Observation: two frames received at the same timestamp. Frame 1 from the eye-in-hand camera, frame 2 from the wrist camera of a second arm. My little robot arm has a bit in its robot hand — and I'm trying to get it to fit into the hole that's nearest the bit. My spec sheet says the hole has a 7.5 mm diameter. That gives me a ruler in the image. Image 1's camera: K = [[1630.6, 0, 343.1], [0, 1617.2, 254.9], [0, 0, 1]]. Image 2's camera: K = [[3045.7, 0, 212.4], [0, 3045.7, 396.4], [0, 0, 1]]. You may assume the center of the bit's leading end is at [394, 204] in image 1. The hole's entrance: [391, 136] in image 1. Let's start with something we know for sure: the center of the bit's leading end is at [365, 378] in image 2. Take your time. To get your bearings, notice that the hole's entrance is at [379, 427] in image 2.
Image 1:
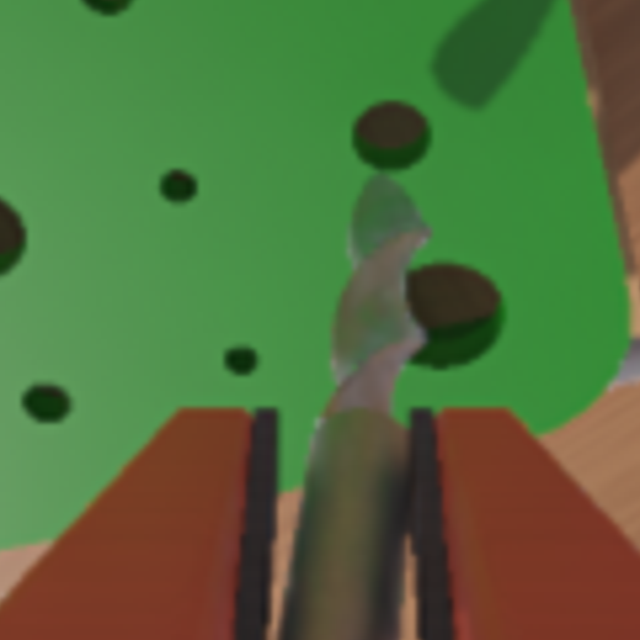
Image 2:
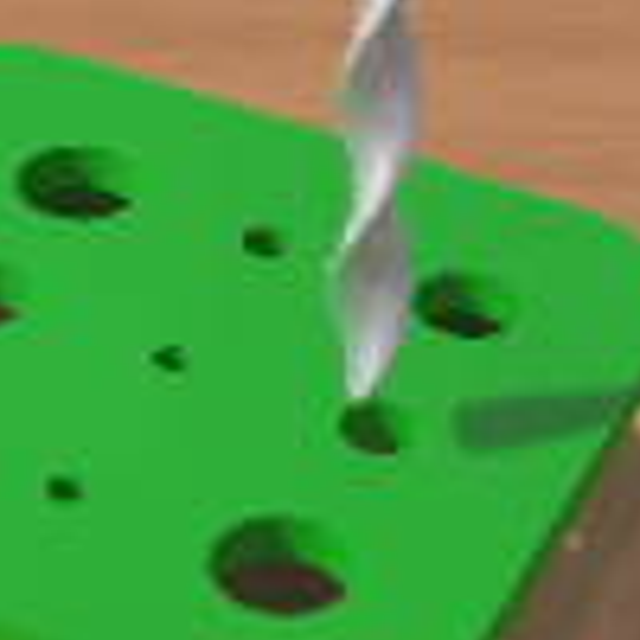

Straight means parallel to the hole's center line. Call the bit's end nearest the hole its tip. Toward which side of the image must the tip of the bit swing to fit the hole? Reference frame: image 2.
Left

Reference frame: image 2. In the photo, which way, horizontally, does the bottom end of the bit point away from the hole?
Right

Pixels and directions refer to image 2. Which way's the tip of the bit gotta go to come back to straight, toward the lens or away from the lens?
Away

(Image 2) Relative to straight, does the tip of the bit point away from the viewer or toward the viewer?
toward

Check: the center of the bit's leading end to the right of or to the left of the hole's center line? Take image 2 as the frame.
Left

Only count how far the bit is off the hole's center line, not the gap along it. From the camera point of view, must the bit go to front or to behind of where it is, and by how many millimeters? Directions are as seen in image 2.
To behind, 2.6 mm

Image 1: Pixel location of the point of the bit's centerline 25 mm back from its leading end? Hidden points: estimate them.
[376, 343]

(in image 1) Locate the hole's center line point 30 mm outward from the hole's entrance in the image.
[401, 308]

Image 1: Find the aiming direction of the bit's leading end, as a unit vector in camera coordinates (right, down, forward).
[0.08, -0.46, 0.88]

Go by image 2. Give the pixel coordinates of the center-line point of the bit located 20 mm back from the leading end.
[373, 180]

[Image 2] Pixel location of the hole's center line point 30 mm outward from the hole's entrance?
[404, 153]

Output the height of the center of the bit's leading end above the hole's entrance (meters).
0.0076

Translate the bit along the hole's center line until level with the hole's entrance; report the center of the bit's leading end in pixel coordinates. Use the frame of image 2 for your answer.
[359, 444]

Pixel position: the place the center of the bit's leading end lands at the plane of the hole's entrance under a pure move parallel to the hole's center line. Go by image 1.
[392, 165]

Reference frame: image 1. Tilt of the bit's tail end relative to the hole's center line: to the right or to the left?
Left
